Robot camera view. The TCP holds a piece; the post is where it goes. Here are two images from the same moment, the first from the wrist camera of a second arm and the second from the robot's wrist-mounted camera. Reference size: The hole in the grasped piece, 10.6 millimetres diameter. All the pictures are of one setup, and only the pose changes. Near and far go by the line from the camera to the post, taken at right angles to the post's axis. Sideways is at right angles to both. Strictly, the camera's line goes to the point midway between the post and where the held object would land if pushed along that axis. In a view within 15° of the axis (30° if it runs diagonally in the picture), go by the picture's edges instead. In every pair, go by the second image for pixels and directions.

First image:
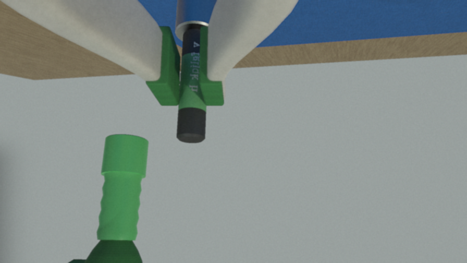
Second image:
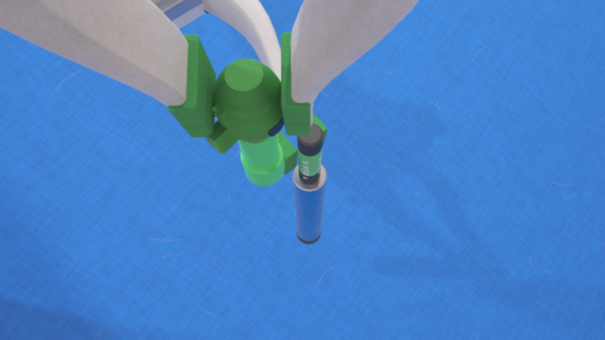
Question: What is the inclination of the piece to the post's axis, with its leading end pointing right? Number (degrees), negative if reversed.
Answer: 0
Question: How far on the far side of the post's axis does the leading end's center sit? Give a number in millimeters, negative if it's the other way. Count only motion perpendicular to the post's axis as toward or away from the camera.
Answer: -13
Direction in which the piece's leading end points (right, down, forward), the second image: [0.00, 0.38, 0.93]
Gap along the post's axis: 0 mm

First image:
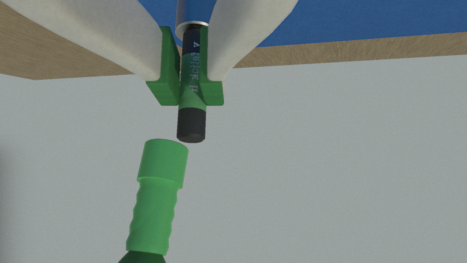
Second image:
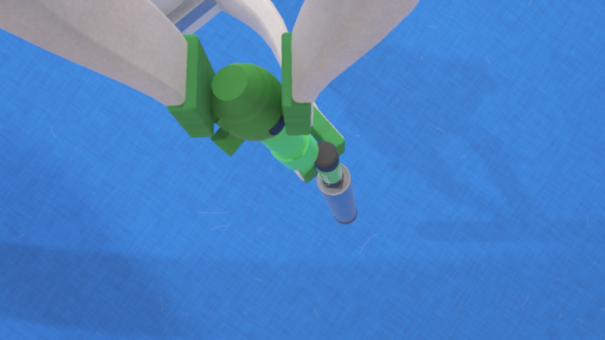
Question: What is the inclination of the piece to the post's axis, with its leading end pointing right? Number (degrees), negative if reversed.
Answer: 7
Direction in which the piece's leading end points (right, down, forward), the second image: [0.27, 0.24, 0.93]
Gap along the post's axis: 4 mm

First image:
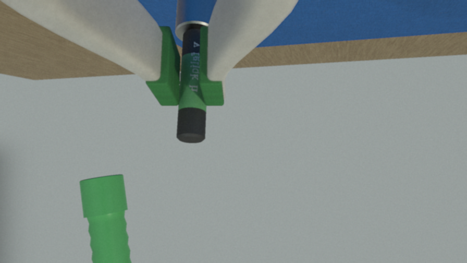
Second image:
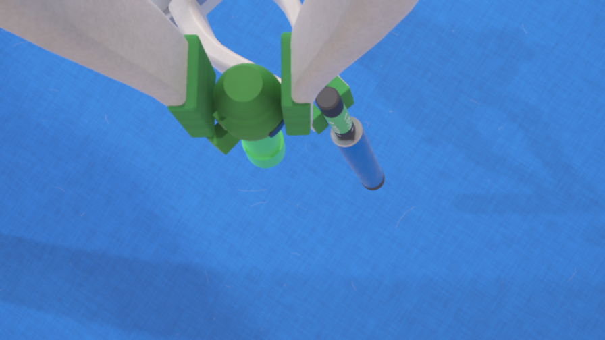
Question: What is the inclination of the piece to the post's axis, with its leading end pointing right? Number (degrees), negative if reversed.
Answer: -15
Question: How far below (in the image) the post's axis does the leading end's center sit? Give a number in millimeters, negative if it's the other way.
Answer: 25
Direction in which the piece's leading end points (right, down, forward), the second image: [0.01, 0.22, 0.98]
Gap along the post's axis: 13 mm

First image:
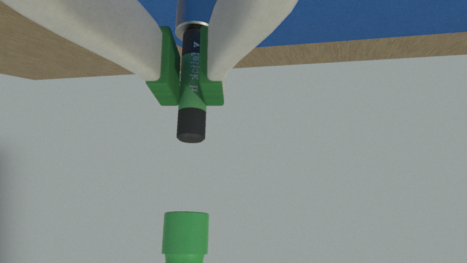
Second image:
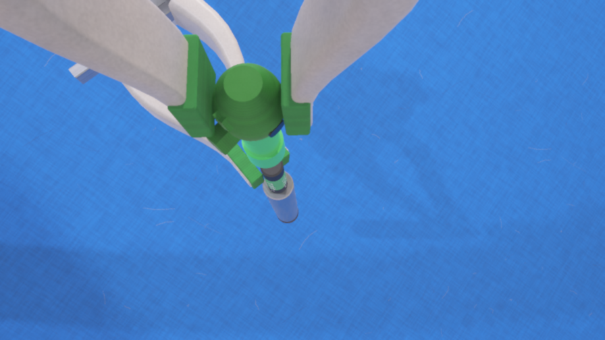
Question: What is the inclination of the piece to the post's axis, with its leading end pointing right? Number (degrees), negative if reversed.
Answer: 0
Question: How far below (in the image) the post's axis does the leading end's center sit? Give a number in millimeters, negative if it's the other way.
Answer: 0
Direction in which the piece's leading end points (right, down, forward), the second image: [0.01, 0.22, 0.98]
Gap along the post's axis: 26 mm

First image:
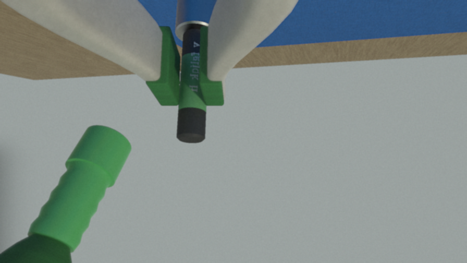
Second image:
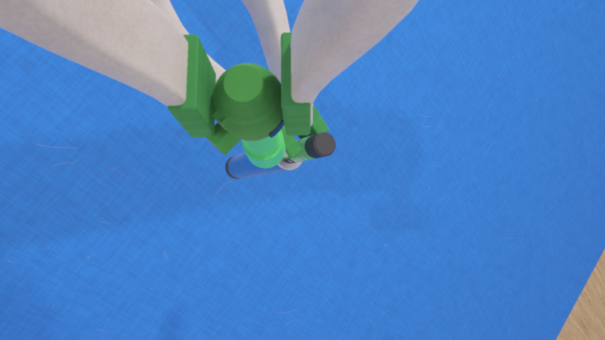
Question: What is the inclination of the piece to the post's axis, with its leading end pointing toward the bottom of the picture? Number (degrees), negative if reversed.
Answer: 16
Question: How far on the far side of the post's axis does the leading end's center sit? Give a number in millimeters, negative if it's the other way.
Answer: -27
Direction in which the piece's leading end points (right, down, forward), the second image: [0.01, 0.22, 0.98]
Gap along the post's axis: 4 mm

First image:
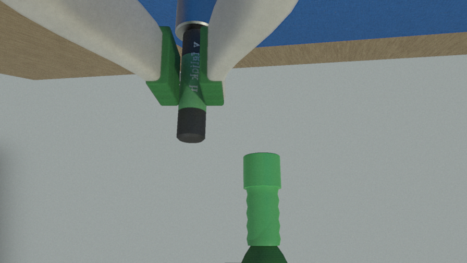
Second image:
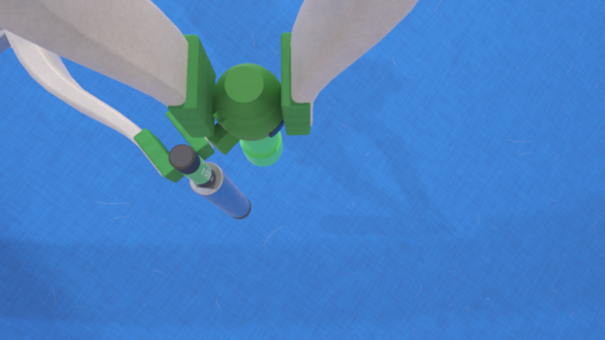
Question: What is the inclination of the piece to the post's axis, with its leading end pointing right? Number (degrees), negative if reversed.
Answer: -1
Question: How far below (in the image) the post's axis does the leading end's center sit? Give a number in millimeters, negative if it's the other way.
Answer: -3
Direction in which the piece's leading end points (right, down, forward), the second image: [-0.01, 0.21, 0.98]
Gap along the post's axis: 1 mm
